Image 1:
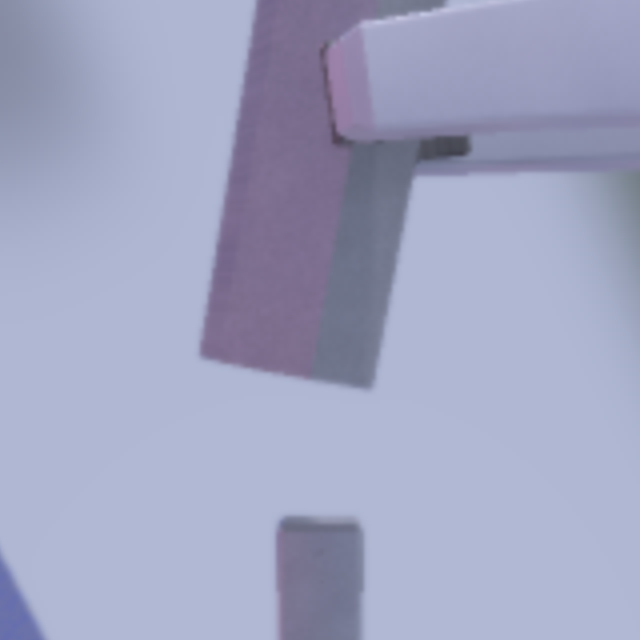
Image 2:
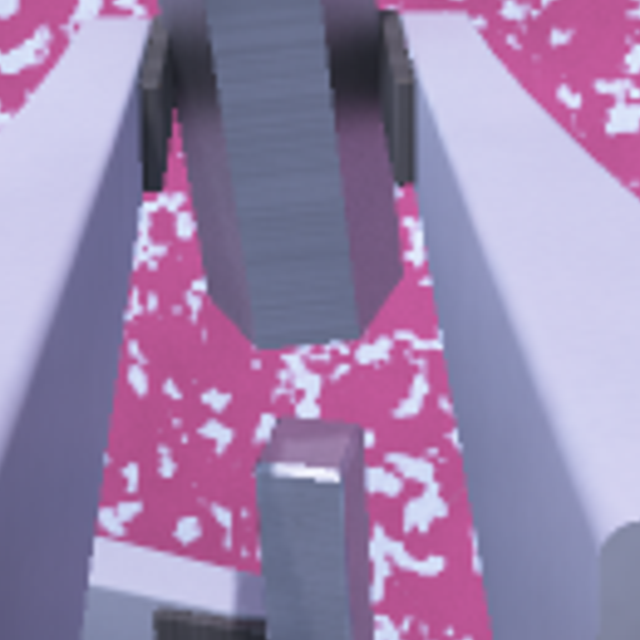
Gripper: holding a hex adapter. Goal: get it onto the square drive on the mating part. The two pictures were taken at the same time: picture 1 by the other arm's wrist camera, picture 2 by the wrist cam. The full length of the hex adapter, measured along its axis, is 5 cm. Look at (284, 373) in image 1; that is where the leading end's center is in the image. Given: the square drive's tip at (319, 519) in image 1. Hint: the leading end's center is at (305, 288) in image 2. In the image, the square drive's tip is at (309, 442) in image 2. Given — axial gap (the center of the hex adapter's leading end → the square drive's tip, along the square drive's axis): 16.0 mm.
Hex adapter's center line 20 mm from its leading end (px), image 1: (318, 184)
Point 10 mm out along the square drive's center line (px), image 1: (319, 428)
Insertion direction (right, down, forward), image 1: [0.00, 0.97, 0.23]
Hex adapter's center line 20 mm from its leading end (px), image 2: (285, 131)
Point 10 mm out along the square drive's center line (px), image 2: (304, 359)
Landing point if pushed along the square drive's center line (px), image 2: (313, 419)
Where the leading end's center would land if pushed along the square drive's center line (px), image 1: (285, 520)
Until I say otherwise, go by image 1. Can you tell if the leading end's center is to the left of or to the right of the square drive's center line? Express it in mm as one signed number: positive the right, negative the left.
-4
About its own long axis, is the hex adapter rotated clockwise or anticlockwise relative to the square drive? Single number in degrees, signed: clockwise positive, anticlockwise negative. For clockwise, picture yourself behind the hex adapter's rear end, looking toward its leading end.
-16.6
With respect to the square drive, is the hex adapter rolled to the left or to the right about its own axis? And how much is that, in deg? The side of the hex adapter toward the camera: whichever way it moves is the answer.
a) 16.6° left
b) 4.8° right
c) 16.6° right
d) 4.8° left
c
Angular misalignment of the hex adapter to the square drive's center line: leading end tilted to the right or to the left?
Left
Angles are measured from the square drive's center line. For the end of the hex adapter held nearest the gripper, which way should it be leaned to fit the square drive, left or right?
left
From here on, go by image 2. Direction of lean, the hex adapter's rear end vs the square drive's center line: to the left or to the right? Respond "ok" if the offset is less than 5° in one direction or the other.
ok
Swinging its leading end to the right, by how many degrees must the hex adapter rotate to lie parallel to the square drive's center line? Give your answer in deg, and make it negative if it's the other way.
-3.1
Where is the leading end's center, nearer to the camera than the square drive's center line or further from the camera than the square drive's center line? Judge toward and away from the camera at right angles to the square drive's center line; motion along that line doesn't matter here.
Further
